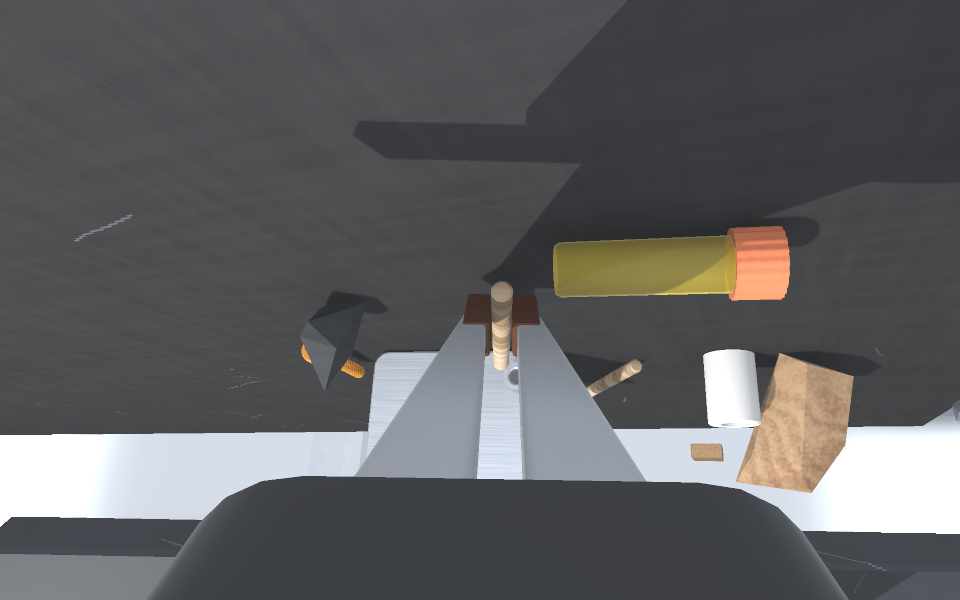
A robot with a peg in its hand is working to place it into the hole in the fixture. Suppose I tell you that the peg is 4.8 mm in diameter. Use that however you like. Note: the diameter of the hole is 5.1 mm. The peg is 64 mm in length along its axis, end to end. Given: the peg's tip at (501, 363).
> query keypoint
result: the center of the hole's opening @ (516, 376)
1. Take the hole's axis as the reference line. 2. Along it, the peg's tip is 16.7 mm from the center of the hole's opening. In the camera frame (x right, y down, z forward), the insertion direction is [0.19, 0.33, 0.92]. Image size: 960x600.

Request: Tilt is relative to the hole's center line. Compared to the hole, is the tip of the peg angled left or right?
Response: Left.
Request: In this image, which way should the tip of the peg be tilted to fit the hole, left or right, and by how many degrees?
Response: Right, 10 degrees
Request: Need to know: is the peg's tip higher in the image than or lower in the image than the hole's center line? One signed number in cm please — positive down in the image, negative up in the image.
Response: -0.06
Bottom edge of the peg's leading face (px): (501, 369)
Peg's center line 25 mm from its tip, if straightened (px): (485, 342)
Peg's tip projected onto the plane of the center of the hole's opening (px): (509, 374)
